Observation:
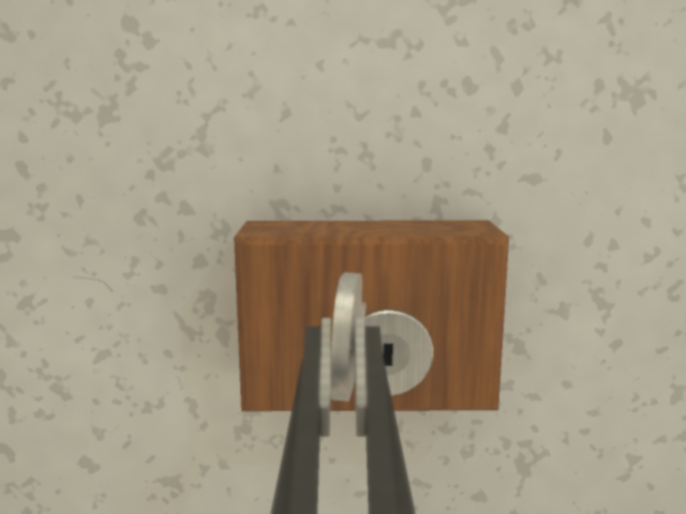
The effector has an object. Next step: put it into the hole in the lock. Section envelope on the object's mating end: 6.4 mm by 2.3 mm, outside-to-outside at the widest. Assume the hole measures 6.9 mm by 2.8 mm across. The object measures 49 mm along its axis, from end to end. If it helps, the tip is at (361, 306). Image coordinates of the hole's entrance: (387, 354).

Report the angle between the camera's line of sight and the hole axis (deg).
23 deg
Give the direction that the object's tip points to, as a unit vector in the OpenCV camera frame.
[0.11, -0.08, 0.99]
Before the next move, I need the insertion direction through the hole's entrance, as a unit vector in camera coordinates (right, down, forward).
[-0.01, -0.24, 0.97]
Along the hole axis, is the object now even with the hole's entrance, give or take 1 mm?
no
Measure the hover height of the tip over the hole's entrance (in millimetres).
8.8 mm
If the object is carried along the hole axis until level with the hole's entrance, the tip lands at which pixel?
(360, 296)
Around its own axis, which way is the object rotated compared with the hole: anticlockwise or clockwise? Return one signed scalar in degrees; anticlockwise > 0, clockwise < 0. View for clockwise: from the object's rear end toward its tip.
-3
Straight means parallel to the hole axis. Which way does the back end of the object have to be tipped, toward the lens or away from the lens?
Away from the lens
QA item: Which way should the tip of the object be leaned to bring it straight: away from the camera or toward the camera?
The tip should be leaned 10° toward the camera.
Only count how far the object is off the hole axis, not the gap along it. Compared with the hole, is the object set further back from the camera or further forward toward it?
Further forward
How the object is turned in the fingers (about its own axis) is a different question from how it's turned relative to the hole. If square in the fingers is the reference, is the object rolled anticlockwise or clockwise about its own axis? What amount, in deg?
clockwise, 4 deg
